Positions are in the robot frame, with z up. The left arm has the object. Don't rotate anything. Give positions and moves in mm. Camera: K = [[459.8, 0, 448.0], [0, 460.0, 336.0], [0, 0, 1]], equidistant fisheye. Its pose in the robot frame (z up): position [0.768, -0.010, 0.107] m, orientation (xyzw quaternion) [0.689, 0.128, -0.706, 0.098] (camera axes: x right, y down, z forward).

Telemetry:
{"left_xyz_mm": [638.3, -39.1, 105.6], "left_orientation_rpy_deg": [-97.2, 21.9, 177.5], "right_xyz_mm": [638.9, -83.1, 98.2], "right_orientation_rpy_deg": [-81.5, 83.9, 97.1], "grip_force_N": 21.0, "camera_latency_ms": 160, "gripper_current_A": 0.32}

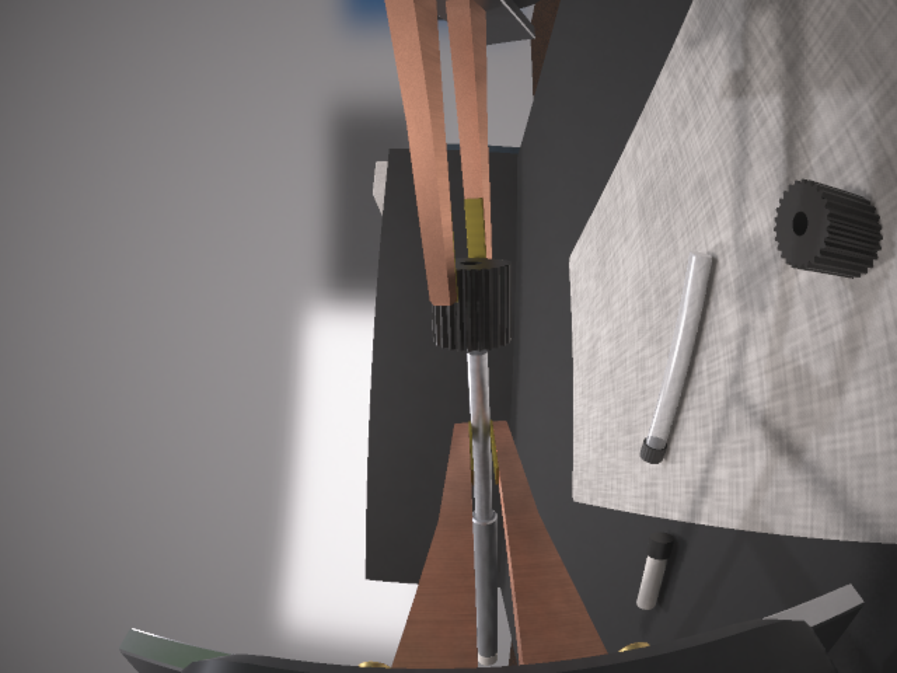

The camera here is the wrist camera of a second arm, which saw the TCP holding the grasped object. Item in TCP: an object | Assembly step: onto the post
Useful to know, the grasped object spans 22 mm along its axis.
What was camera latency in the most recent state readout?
160 ms
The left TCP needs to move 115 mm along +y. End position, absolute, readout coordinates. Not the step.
[638.3, 75.9, 105.6]
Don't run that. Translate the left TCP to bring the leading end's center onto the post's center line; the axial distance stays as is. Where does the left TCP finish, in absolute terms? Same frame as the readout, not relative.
[638.9, -39.0, 104.2]
